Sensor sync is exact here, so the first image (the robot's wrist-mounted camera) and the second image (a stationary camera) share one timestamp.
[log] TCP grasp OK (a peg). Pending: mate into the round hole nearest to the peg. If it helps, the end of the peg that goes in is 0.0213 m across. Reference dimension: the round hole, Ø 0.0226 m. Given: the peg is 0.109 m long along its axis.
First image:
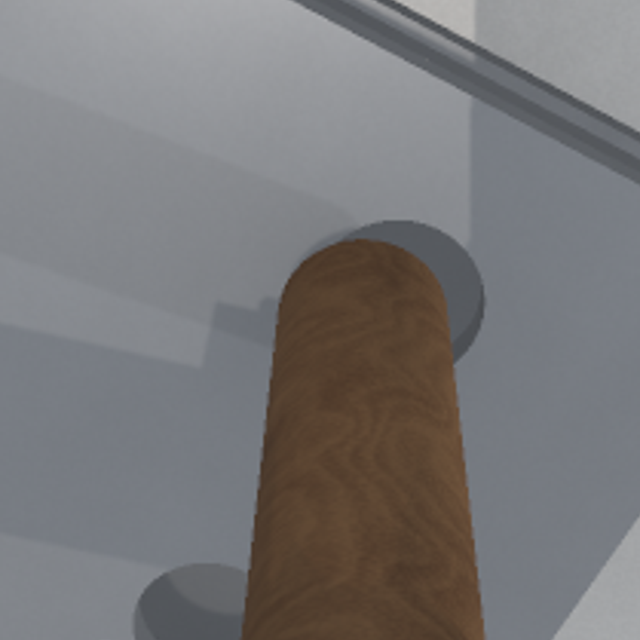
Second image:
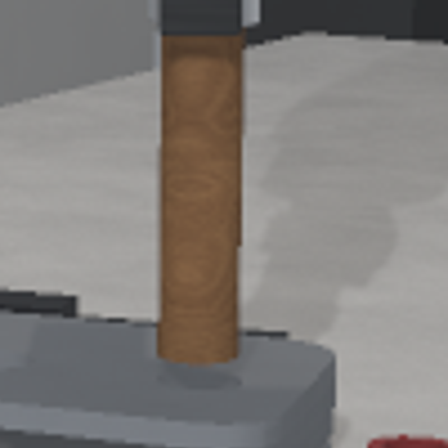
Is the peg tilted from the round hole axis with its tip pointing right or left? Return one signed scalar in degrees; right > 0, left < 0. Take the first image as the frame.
-1
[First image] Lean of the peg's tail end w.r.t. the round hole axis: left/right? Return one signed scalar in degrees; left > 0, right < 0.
-1
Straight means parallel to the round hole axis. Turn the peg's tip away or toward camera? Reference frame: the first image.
away
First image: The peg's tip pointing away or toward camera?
toward
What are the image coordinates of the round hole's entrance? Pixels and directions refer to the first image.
[396, 304]
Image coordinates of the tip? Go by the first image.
[362, 319]
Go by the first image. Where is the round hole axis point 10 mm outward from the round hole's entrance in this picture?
[397, 334]
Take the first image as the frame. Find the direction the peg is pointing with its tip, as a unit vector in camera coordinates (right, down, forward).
[0.01, -0.51, 0.86]
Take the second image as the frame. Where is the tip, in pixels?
[197, 354]
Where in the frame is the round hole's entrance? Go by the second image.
[199, 380]
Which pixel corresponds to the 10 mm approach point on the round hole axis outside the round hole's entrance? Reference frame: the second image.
[201, 342]
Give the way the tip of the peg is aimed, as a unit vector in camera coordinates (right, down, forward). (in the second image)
[-0.01, 0.97, 0.23]
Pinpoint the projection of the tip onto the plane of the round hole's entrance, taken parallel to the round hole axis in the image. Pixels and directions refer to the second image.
[196, 376]
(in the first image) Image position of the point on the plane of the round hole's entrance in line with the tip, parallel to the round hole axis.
[363, 301]
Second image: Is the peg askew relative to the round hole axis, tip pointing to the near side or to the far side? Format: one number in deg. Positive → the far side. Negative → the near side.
1
